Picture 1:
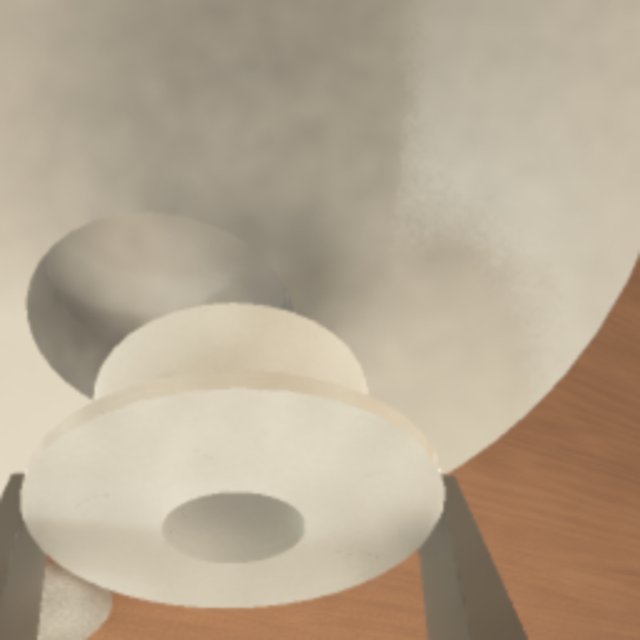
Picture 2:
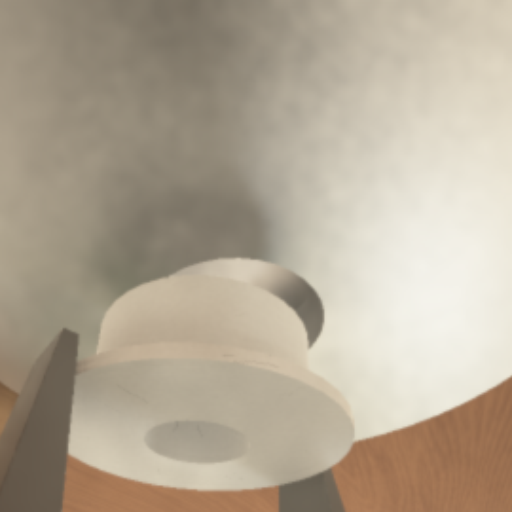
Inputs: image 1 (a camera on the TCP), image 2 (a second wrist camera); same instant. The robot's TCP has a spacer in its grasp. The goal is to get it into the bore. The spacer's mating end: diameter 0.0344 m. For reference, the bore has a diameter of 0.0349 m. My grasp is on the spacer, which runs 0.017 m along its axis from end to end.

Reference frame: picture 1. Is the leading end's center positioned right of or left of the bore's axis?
Right
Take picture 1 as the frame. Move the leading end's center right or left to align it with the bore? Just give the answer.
Left
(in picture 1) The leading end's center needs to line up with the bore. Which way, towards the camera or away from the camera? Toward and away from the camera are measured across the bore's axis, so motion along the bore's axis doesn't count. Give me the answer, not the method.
Towards
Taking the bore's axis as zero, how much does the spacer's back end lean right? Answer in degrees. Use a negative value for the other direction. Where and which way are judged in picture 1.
1
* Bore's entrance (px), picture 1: (164, 337)
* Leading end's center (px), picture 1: (231, 414)
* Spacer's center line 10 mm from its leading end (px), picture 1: (232, 479)
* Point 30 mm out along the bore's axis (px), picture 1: (149, 537)
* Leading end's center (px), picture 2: (204, 350)
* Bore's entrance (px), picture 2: (231, 328)
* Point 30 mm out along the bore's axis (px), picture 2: (231, 473)
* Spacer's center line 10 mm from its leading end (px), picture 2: (200, 402)
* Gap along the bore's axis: 10.7 mm
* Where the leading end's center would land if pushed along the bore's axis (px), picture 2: (205, 300)
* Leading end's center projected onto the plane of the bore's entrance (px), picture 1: (231, 352)
